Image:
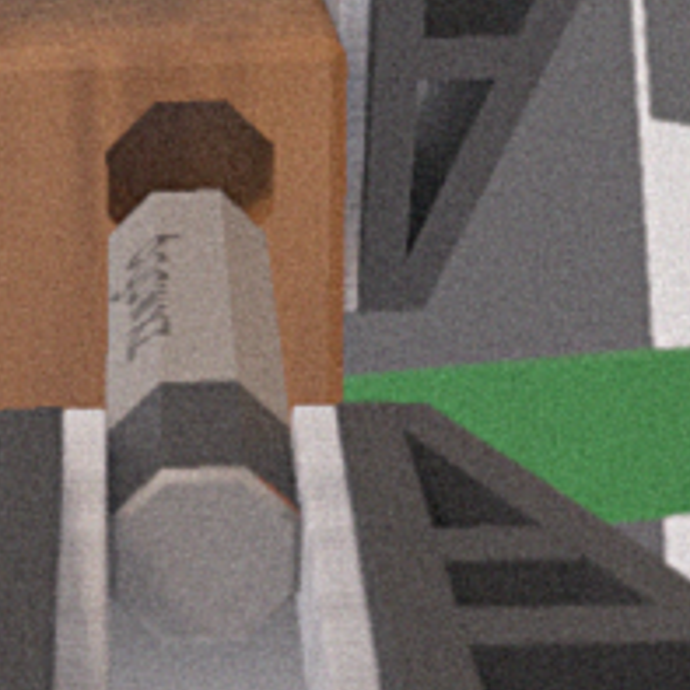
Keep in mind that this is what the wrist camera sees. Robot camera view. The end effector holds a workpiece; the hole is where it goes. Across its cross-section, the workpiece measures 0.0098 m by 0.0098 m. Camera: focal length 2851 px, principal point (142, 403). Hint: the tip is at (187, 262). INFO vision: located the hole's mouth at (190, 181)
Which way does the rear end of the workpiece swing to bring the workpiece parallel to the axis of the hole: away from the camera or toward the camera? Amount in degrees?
Away, 1 degree

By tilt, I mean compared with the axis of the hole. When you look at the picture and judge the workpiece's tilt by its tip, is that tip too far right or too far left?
The tip is too far right.

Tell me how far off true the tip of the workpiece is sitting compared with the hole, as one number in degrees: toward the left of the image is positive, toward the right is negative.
-3°

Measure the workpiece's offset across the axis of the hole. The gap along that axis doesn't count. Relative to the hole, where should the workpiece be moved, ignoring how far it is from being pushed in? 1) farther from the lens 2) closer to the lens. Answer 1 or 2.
2

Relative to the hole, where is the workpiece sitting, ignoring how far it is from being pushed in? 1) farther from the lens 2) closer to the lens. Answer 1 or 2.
1
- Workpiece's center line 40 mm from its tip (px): (204, 558)
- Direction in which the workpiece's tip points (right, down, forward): [-0.01, -0.42, 0.91]
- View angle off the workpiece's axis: 22 degrees

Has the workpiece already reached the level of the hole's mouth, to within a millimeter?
No
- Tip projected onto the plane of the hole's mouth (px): (174, 194)
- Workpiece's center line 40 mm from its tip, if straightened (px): (245, 558)
